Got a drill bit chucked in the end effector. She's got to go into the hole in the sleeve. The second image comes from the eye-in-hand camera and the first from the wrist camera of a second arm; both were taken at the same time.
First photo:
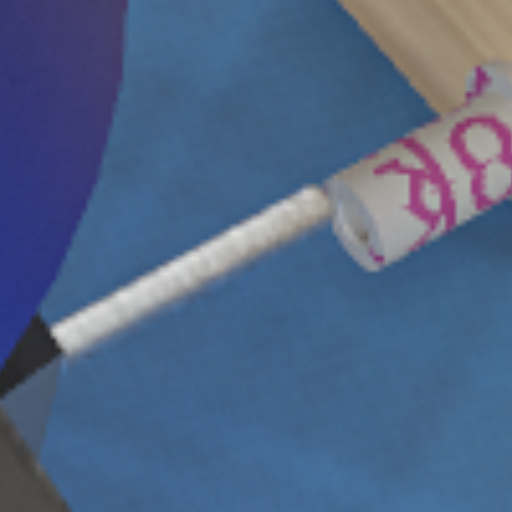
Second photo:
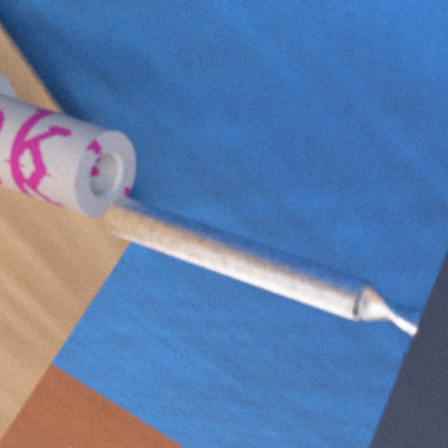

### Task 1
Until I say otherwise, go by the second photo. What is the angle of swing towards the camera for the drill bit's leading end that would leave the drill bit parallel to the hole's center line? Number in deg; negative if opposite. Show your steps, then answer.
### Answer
If it were straight, the drill bit would be seen about 55° from end-on
It's seen about 54° from end-on
Its back end leans 55 - 54 = 1° towards the camera, so its leading end points away from the camera
=> 1
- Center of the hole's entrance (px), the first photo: (353, 224)
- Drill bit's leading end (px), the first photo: (323, 203)
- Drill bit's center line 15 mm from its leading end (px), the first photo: (156, 294)
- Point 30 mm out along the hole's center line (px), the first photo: (17, 409)
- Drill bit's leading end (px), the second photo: (115, 214)
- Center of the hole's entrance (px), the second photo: (106, 175)
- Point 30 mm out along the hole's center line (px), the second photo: (417, 278)
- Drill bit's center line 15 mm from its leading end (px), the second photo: (264, 266)
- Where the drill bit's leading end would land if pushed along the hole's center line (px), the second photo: (96, 207)
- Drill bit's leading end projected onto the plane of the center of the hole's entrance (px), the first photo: (345, 191)

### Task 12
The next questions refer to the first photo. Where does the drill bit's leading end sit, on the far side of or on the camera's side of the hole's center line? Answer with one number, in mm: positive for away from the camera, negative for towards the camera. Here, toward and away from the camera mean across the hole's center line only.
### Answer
-1.7

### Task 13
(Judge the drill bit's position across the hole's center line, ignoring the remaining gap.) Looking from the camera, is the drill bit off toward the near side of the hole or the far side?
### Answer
Near side
